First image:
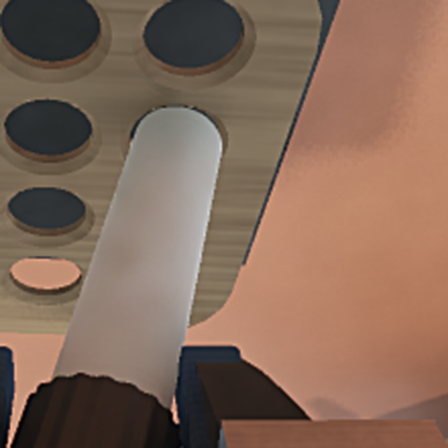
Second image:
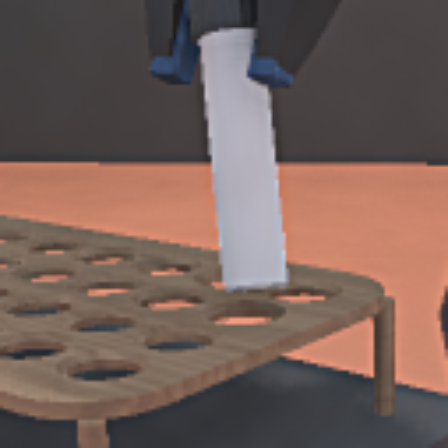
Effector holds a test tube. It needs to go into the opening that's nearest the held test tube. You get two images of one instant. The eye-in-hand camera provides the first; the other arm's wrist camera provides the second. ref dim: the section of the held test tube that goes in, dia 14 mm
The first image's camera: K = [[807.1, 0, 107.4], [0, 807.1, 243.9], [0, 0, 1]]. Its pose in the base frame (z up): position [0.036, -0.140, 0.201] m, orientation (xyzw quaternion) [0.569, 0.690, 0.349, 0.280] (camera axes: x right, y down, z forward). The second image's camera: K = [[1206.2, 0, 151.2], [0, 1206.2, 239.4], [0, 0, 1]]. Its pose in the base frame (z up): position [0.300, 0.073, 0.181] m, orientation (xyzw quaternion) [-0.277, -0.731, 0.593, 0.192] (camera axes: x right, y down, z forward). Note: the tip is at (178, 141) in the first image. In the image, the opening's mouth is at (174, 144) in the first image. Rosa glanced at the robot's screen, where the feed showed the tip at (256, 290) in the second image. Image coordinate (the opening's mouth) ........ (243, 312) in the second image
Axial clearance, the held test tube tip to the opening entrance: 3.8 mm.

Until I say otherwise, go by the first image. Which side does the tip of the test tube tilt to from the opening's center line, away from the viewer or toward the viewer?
away

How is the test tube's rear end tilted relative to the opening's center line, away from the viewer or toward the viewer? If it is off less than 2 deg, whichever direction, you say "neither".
toward

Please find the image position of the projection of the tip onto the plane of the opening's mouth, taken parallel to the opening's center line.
(177, 124)

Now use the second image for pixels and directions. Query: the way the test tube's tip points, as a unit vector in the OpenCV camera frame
[0.09, 0.99, -0.07]

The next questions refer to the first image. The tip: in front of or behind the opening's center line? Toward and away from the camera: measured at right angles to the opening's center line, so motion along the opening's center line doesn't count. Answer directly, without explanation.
in front

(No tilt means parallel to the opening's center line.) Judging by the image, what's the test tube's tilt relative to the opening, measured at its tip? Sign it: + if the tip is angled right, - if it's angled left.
11.2°

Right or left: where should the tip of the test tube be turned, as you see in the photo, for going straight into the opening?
left

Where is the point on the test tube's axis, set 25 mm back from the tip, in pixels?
(151, 242)

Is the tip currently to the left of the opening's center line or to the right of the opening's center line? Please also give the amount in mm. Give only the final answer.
right, 0.8 mm

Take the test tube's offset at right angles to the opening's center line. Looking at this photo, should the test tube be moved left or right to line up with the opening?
It should be moved left.

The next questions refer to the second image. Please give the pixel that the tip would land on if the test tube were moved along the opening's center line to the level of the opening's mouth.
(256, 306)

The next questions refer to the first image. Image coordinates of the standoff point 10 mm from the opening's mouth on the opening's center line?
(177, 190)

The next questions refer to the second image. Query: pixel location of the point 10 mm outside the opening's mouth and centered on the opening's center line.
(242, 266)

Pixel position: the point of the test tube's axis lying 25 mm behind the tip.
(244, 175)

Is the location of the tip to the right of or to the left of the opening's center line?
right

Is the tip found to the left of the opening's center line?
no
